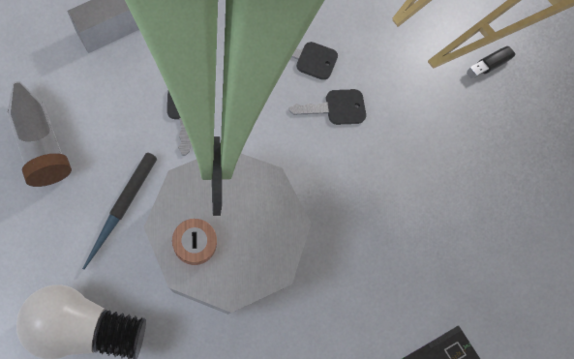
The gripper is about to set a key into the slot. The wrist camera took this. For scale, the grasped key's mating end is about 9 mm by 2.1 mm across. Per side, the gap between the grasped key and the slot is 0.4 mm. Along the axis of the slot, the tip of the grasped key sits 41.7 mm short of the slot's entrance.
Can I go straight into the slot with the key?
Not yet. Shift the key 10.5 mm left and 9.9 mm down in the image. Then slide it straight in.
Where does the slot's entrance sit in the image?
(194, 240)
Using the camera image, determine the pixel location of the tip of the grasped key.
(213, 205)
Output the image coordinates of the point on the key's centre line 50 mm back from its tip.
(216, 171)
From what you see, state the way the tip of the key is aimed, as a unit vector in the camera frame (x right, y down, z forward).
[-0.01, 0.31, 0.95]
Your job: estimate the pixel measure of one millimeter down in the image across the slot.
1.7
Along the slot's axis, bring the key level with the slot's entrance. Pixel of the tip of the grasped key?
(212, 223)
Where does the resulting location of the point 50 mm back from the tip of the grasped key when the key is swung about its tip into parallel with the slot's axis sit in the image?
(216, 171)
